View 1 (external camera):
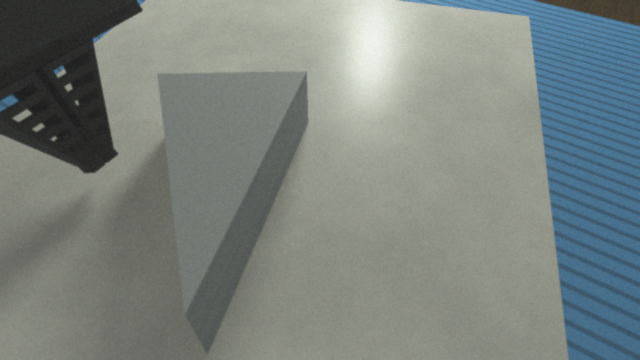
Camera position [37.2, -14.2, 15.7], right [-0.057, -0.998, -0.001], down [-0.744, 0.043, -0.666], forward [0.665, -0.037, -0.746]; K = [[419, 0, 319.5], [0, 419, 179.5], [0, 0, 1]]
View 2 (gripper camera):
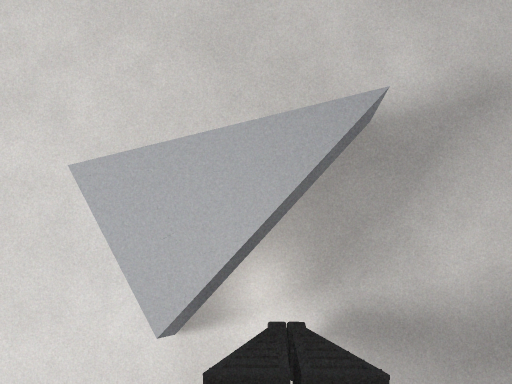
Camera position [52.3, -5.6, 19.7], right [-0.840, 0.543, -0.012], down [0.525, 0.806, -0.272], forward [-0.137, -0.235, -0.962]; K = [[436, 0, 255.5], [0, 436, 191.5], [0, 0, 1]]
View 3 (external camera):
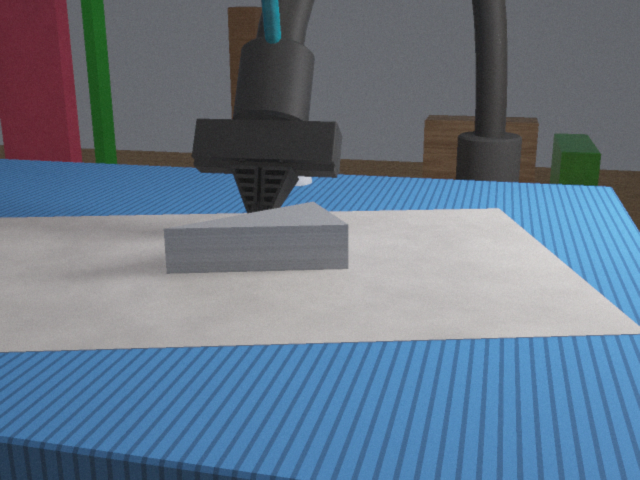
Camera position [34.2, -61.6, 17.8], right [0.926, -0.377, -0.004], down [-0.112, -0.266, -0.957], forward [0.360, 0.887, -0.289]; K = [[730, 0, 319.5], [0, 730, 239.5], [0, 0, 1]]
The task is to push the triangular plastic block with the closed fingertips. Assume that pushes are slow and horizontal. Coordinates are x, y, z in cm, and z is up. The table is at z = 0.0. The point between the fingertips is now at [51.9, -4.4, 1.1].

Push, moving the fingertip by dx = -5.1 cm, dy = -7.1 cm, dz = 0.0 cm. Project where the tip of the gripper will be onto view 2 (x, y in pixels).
[291, 135]

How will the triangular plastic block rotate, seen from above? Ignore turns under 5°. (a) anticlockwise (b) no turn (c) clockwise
a

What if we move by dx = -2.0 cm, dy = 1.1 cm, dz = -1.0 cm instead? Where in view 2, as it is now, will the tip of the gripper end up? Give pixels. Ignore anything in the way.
[338, 331]

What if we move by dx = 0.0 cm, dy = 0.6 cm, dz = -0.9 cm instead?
[293, 347]
